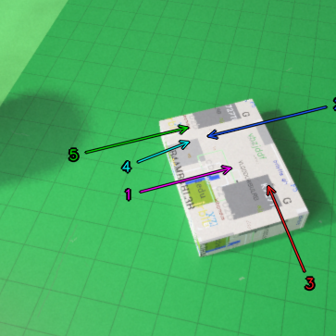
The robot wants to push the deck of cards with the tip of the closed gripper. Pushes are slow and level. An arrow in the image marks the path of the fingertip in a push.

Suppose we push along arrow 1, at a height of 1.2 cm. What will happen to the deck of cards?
It slides along with almost no turn.

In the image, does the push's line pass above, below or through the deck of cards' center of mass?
Through it

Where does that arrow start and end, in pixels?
From (140, 191) to (230, 168)
